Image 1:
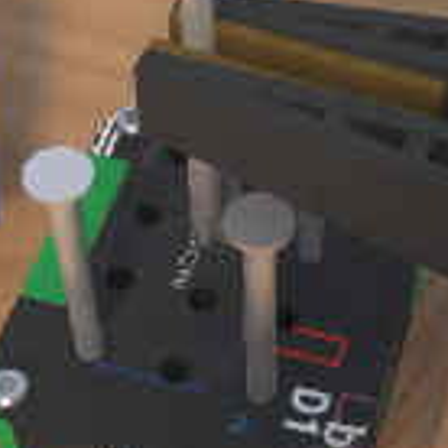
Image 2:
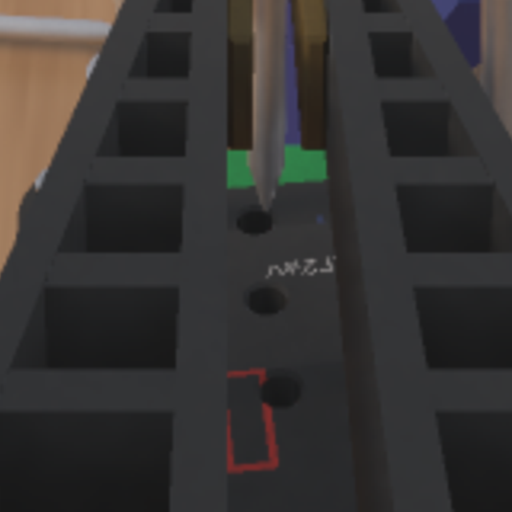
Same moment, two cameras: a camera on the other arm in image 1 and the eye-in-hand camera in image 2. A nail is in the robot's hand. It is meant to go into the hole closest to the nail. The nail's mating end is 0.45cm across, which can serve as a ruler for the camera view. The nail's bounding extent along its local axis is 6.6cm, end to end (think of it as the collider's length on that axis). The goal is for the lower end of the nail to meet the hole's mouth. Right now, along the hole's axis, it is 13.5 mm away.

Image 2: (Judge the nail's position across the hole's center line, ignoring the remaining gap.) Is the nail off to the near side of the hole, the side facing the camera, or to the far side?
near
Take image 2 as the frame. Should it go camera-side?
No.
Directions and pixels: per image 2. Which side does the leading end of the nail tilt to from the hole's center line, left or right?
Left
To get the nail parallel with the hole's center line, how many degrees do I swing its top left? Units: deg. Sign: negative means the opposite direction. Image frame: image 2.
2
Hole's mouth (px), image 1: (202,297)
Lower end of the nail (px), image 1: (206,248)
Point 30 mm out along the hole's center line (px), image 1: (194,180)
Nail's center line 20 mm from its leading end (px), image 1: (203,161)
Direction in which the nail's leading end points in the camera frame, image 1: [-0.04, 0.61, 0.79]
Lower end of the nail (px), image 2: (266,209)
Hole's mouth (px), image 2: (266,297)
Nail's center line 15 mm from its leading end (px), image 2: (266,101)
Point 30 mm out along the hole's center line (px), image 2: (258,85)
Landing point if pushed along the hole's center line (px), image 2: (269,303)
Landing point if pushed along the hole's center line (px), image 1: (209,297)
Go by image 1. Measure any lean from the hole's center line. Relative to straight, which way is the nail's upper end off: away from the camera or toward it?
Its upper end is off away from the camera.
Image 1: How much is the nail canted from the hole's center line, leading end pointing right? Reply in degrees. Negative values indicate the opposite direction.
-1
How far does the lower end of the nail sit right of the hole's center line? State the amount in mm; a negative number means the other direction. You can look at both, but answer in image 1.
1.1
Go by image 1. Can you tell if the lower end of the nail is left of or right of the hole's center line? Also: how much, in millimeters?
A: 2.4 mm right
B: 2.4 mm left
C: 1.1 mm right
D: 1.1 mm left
C
